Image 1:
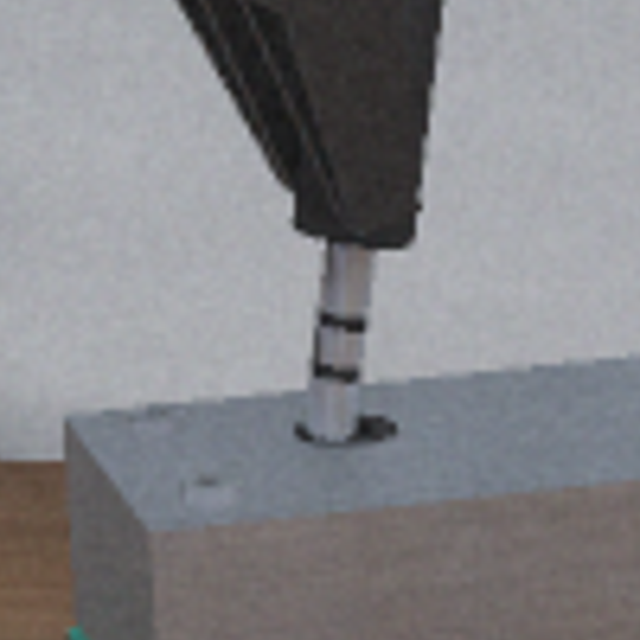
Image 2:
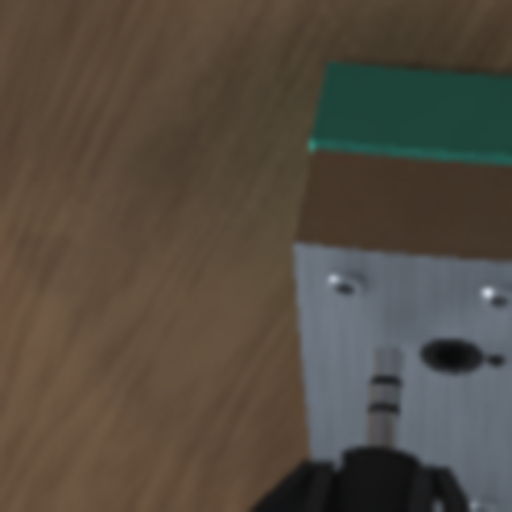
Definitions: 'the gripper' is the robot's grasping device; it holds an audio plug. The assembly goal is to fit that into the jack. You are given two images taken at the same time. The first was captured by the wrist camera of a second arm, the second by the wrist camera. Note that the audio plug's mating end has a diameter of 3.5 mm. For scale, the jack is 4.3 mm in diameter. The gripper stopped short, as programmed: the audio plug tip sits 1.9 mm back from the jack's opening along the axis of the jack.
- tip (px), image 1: (327, 435)
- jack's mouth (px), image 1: (345, 430)
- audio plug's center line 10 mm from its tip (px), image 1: (345, 292)
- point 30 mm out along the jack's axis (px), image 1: (322, 8)
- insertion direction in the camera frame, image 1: [0.06, 1.00, 0.06]
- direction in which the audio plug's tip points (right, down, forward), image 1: [-0.12, 0.99, 0.02]
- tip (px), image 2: (389, 349)
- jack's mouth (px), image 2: (452, 356)
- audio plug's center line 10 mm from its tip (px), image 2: (383, 427)
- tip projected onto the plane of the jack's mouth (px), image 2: (390, 336)
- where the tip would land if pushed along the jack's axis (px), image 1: (329, 463)
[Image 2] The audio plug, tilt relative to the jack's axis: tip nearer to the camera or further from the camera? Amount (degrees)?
11° nearer
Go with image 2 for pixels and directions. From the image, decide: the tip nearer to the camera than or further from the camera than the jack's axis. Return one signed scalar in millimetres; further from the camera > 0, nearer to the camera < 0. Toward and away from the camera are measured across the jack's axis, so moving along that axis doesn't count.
-2.8
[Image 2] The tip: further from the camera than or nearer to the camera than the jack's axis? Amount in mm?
2.8 mm nearer
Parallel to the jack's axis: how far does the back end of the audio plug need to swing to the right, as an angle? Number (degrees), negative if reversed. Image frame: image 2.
-1
